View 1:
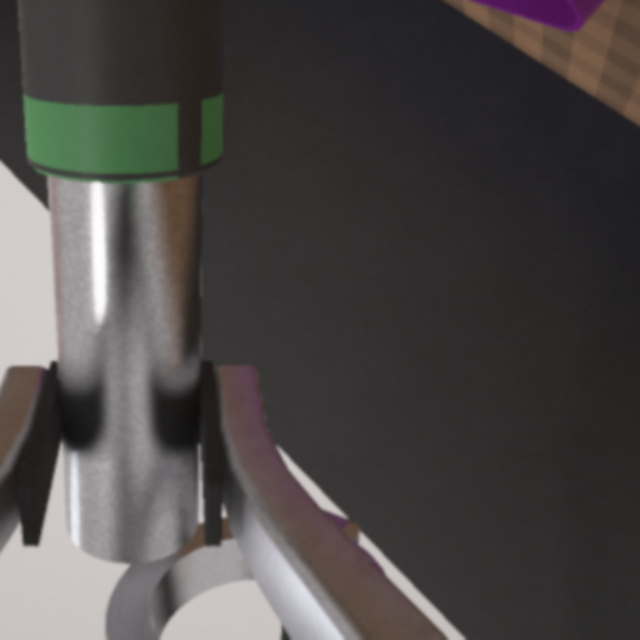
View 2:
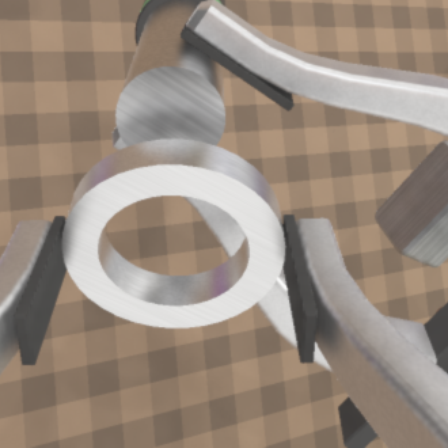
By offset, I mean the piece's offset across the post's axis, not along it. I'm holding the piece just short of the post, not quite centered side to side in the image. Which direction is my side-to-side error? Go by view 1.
Rightward.
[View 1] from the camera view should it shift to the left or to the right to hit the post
to the left
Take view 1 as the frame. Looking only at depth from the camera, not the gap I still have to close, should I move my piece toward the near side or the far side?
Toward the far side.
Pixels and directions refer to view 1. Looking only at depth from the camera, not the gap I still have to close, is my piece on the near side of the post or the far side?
It's on the near side.
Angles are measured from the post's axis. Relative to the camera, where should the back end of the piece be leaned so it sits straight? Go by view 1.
Away from the camera
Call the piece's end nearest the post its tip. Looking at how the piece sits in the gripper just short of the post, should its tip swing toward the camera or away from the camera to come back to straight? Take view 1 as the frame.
Its tip should swing 5° toward the camera.
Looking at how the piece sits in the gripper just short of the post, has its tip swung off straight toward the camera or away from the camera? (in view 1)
Its tip has swung 5° away from the camera.
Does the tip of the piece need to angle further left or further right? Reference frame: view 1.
Further right
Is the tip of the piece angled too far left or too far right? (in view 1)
Too far left
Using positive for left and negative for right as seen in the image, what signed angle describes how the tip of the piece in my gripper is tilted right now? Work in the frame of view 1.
8°
